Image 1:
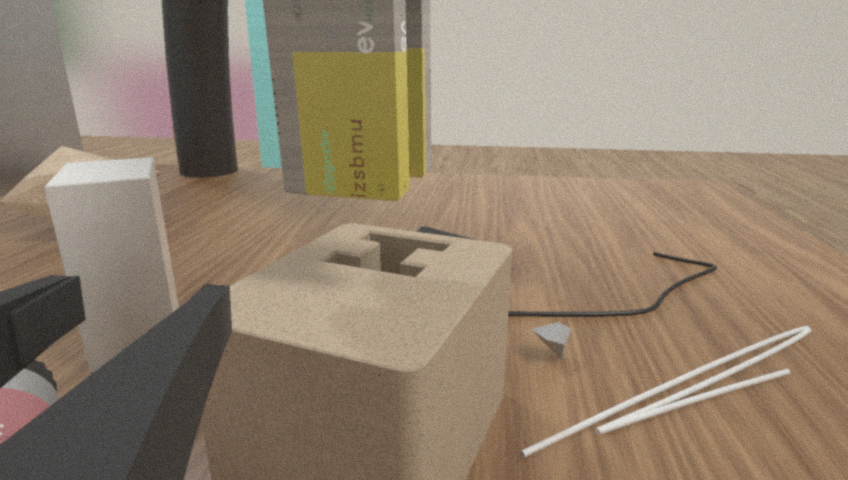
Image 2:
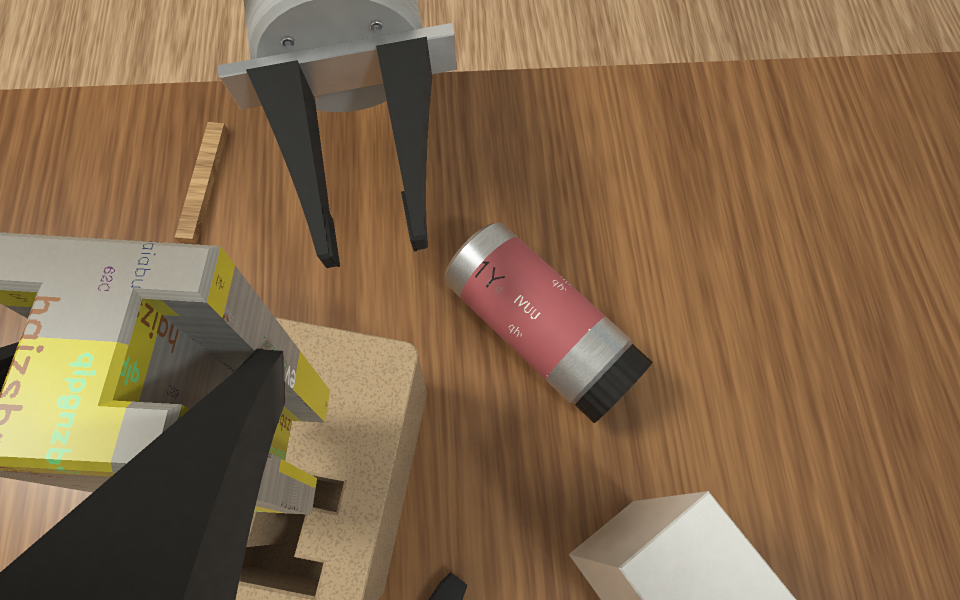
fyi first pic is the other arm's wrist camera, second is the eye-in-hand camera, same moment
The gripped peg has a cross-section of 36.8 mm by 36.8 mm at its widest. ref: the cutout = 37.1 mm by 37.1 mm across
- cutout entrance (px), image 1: [389, 250]
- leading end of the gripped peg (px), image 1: [363, 182]
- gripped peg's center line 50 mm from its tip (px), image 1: [353, 16]
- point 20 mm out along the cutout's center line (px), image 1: [388, 200]
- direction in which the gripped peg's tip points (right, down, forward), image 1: [0.01, 0.93, 0.38]
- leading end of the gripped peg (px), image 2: [261, 447]
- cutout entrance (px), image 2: [276, 526]
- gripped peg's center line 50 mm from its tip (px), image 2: [195, 410]
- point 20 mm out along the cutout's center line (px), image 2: [257, 526]
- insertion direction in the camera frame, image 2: [-0.04, 0.35, 0.94]
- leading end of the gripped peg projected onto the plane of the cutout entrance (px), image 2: [289, 458]
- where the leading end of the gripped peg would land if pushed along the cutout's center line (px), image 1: [366, 272]

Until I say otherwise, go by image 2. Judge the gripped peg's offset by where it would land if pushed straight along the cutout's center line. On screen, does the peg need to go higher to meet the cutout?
No

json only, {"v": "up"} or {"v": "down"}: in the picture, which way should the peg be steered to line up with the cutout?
{"v": "down"}

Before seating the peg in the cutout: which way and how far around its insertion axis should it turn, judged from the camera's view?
clockwise 7.5°

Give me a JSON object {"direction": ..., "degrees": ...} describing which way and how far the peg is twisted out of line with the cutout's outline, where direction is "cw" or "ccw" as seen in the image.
{"direction": "ccw", "degrees": 7.5}

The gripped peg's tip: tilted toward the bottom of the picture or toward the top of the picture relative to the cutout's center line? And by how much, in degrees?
down, 2.4°
